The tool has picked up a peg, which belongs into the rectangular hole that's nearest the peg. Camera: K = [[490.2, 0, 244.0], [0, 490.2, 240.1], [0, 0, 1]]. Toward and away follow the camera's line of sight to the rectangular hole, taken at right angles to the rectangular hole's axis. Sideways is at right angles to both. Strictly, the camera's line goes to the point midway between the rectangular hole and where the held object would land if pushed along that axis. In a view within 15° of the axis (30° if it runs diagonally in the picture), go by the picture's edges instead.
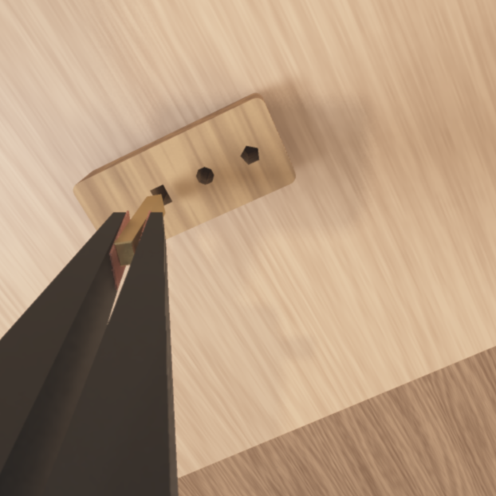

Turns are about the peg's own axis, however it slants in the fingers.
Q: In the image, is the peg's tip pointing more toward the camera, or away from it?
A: away
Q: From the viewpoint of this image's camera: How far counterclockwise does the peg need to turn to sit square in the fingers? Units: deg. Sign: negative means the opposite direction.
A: -9
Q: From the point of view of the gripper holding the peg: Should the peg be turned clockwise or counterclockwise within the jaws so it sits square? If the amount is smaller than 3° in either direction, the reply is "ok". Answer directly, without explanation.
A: clockwise
